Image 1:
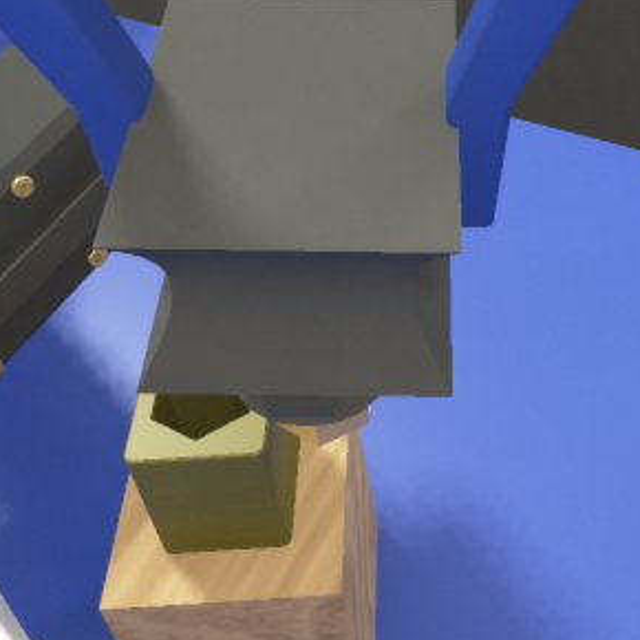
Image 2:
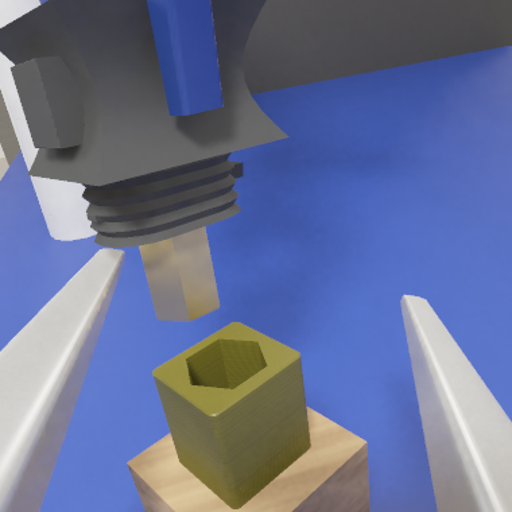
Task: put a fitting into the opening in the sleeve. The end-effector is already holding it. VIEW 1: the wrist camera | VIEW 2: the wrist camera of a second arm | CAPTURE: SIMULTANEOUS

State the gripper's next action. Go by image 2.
Tilt the fitting's upper end 6.8 deg closer to the camera, pivoting on its lower end. Move the fitting 6.4 mm right and 24.0 mm closer to the camera. Then push it straight in.
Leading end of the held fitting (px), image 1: [323, 399]
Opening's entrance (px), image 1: [204, 391]
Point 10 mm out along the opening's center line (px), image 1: [193, 358]
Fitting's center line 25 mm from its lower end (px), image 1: [315, 318]
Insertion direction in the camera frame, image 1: [0.07, 0.79, 0.62]
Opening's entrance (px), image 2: [225, 362]
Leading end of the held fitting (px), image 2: [188, 307]
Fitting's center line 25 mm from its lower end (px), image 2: [169, 222]
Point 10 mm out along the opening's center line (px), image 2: [218, 329]
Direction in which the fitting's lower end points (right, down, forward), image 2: [0.14, 0.90, 0.41]
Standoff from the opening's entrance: 4.0 mm
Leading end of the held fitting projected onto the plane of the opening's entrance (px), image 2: [191, 319]
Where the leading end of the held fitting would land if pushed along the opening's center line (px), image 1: [325, 412]
